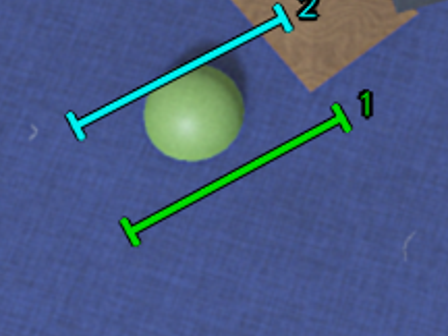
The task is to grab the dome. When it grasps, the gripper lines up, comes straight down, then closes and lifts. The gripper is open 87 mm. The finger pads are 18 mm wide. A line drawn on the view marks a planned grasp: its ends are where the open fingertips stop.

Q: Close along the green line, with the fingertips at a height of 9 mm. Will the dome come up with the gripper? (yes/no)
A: no
